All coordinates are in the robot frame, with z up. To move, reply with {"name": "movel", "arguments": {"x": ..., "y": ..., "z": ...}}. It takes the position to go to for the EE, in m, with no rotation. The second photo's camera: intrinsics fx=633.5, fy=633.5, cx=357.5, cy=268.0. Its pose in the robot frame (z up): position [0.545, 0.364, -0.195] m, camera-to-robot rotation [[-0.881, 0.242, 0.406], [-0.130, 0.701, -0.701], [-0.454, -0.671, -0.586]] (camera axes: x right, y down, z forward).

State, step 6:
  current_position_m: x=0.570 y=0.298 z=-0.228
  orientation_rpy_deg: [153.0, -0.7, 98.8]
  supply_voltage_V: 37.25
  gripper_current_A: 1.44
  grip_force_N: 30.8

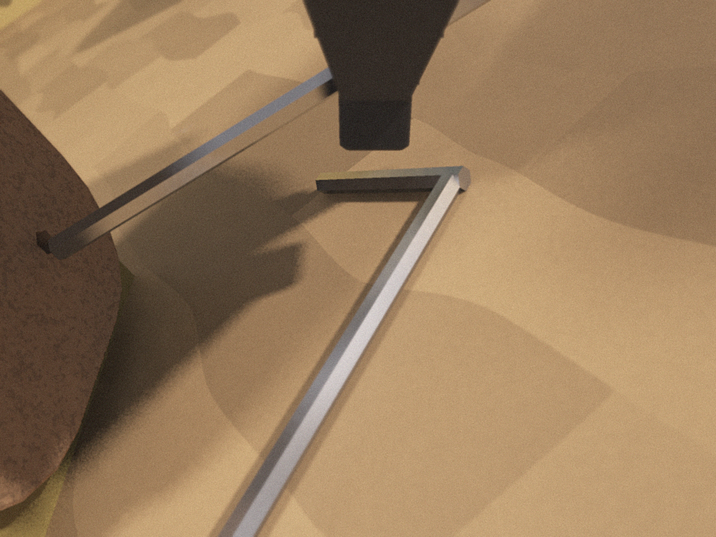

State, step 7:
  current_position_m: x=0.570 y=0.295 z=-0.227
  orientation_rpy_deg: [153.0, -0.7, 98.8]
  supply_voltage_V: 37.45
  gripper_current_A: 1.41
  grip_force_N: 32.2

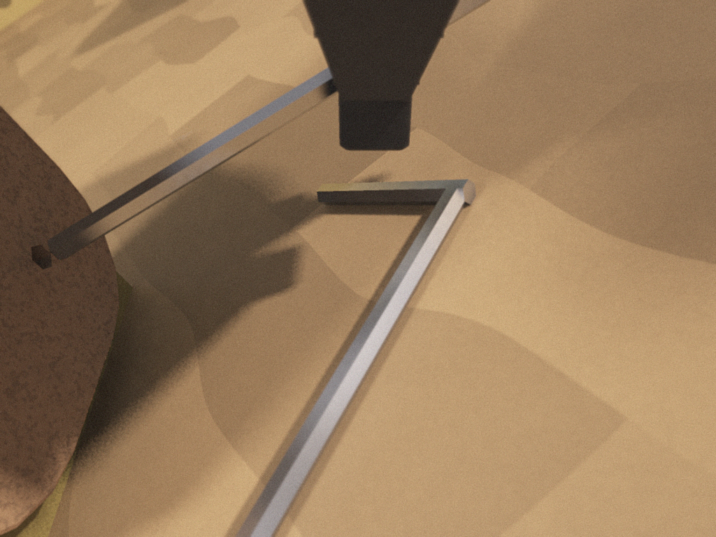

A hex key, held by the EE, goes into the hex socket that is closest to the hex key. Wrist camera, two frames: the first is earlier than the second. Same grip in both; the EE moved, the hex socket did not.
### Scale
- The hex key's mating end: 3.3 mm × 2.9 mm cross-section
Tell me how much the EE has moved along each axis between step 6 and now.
x=0.000 y=-0.003 z=0.001
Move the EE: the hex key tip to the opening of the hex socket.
{"name": "movel", "arguments": {"x": 0.572, "y": 0.295, "z": -0.227}}
